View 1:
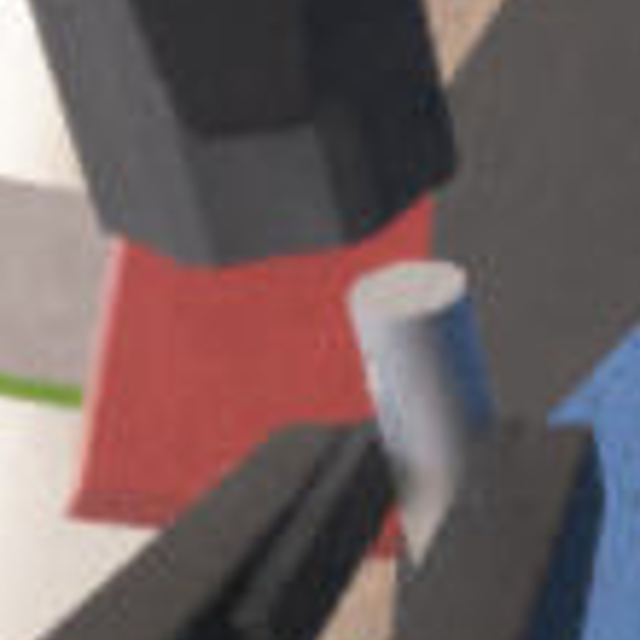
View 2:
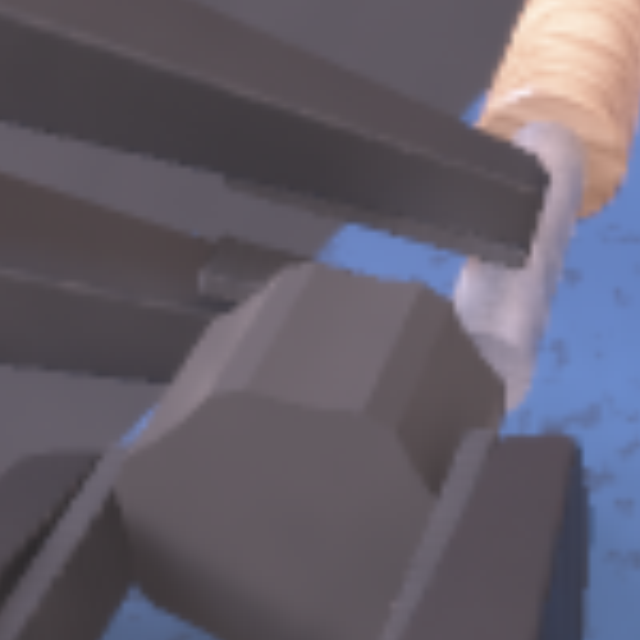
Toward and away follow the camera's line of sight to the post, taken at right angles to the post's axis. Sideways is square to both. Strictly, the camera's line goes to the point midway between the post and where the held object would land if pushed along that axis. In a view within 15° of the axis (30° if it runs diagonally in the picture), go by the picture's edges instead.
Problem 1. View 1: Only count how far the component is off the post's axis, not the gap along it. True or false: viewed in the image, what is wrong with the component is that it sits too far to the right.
False

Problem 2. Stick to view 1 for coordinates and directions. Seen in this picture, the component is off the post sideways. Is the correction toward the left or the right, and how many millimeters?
Toward the right, 6.6 mm

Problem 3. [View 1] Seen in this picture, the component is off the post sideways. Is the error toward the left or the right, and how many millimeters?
Toward the left, 6.6 mm

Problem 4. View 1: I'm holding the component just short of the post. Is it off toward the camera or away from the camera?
It's off toward the camera.
